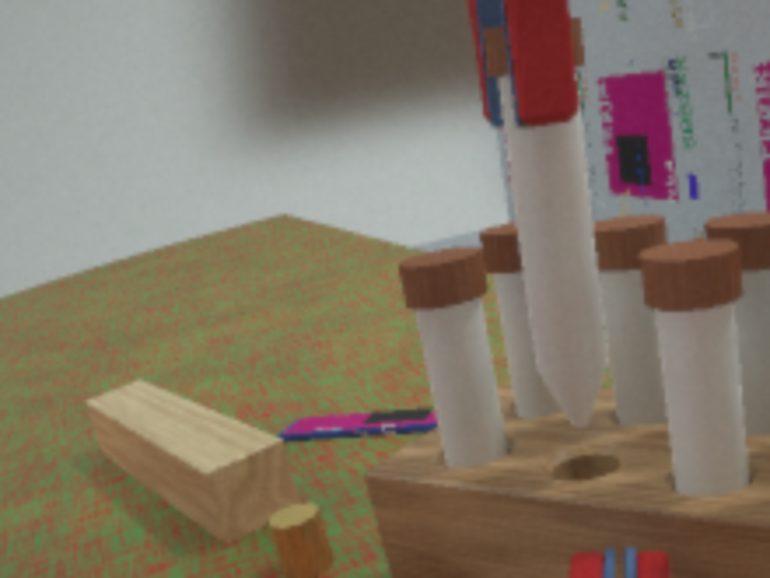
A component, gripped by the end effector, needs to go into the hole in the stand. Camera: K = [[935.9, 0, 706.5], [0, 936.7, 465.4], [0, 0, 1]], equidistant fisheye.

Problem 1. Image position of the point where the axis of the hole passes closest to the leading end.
[579, 424]
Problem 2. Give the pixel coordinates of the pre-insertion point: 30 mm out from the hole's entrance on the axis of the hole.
[564, 331]
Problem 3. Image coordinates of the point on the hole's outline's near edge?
[587, 477]
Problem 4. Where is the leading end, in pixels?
[580, 423]
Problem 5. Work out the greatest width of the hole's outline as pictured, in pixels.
71
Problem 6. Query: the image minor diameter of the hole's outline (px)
28
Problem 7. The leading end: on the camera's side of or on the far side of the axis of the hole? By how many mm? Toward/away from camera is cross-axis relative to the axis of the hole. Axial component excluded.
0.4 mm to the far side
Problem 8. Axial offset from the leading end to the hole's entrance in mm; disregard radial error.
9.0 mm
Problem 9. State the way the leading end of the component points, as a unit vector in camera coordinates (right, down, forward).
[0.07, 0.89, 0.45]
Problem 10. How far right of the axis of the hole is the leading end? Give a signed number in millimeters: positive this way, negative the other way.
0.4
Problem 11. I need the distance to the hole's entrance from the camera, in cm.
20.5 cm
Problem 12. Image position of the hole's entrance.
[585, 462]
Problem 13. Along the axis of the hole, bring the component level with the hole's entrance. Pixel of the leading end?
[586, 461]
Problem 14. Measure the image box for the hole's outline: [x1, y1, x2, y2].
[549, 447, 620, 478]
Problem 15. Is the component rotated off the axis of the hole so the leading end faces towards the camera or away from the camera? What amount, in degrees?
2° away
